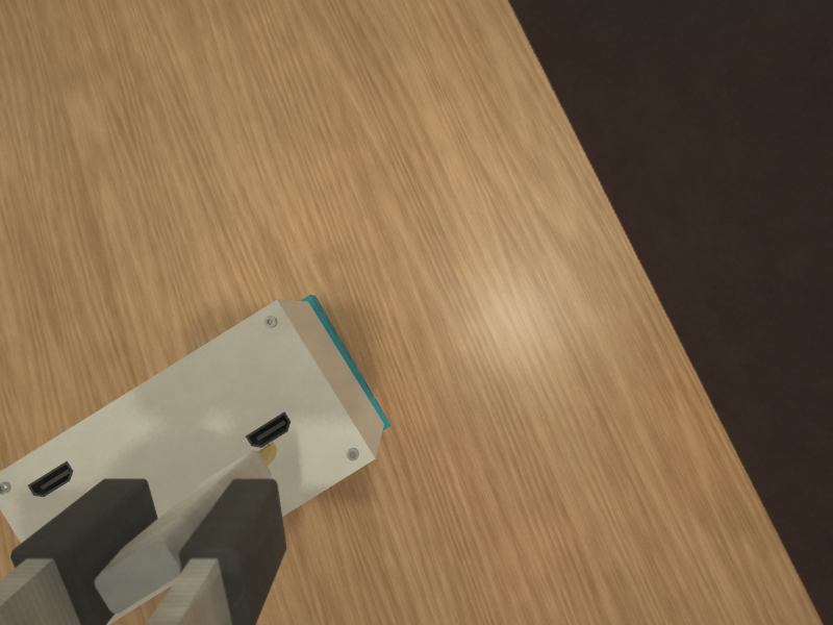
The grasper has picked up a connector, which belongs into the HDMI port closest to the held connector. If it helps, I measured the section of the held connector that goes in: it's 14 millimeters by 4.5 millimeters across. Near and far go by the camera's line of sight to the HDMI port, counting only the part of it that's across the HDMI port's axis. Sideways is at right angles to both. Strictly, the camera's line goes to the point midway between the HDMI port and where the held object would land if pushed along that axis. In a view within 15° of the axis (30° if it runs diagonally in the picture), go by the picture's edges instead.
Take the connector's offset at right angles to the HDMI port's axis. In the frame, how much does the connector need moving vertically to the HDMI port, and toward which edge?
4 mm, toward the top edge
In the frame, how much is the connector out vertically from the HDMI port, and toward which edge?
4 mm, toward the bottom edge
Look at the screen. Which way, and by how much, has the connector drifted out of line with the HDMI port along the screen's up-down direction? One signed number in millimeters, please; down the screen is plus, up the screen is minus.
+4 mm
